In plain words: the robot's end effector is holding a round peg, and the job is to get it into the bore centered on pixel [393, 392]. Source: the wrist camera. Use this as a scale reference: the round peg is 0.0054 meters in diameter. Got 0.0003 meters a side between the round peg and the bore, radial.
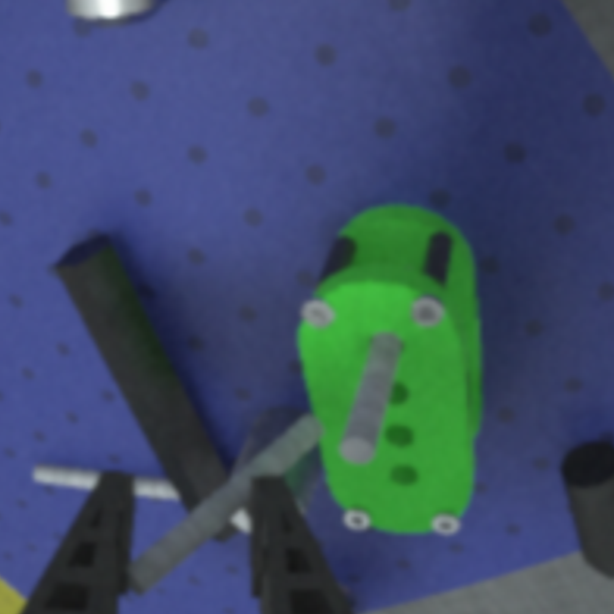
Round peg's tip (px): [312, 427]
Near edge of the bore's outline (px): [397, 380]
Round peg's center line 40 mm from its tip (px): [173, 548]
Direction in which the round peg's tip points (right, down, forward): [0.66, -0.42, 0.62]
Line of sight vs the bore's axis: 41°
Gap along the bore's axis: 1 mm
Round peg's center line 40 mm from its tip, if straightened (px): [251, 589]
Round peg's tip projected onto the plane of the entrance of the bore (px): [314, 423]
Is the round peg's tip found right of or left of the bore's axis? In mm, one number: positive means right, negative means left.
-13
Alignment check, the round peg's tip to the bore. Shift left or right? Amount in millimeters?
Right, 13 mm
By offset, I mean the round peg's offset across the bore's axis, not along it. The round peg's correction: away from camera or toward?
Toward the camera.
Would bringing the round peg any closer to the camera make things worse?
No
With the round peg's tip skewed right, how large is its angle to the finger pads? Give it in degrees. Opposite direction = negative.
+41
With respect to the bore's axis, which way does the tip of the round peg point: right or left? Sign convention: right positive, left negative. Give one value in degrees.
+21
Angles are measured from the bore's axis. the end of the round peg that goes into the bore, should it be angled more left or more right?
left
